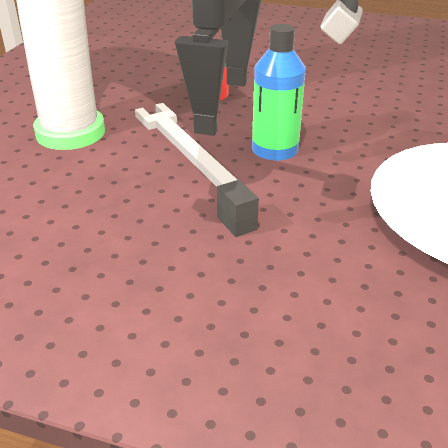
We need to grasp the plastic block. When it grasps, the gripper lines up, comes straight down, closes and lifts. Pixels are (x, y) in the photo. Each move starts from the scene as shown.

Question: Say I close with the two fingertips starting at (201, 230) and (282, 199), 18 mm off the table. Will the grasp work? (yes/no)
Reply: yes

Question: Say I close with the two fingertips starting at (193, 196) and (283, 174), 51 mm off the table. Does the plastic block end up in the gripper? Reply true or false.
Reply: false

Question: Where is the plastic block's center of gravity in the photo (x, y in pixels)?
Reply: (237, 208)

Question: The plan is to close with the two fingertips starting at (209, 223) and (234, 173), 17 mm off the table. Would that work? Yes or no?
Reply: No

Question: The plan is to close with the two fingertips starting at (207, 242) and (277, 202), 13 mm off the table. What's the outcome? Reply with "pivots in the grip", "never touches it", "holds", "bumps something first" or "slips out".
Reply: holds

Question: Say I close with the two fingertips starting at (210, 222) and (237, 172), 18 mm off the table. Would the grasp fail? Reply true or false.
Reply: true

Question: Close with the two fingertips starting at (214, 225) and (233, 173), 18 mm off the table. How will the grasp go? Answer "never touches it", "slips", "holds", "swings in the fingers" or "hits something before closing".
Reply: slips

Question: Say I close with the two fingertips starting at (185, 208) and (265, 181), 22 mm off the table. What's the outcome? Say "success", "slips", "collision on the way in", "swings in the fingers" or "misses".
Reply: success

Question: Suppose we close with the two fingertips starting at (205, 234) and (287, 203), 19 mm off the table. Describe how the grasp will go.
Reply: It's held firmly, and lifts cleanly.

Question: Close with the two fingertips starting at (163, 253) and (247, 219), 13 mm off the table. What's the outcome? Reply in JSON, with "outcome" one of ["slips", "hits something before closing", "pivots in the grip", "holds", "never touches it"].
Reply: {"outcome": "hits something before closing"}
